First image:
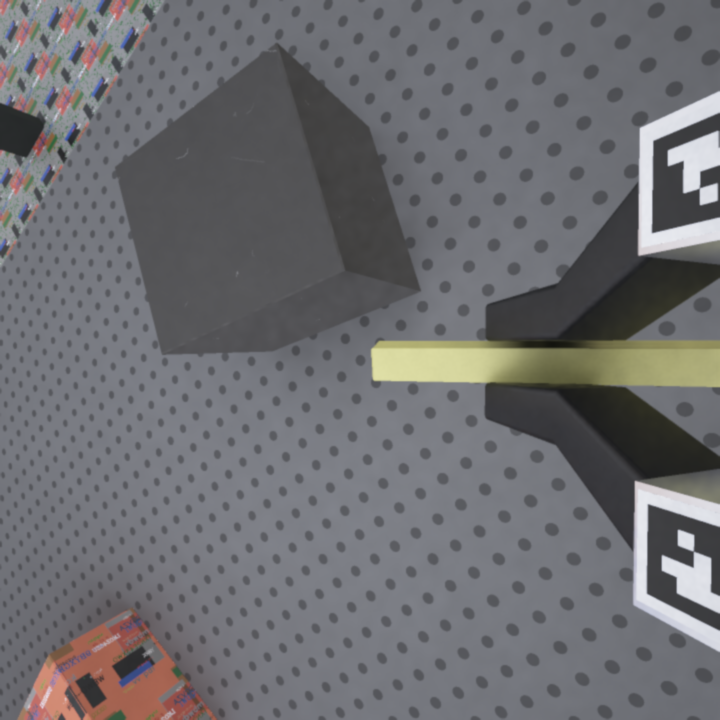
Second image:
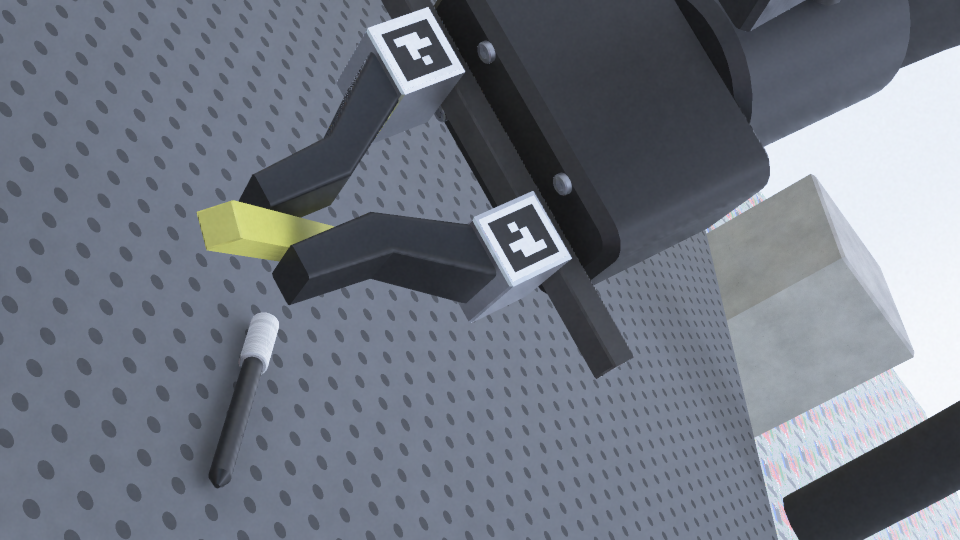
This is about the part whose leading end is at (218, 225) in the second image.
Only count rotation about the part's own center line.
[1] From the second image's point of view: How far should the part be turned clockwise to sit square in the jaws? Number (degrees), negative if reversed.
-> -13.5
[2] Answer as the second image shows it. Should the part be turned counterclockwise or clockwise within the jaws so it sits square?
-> Counterclockwise
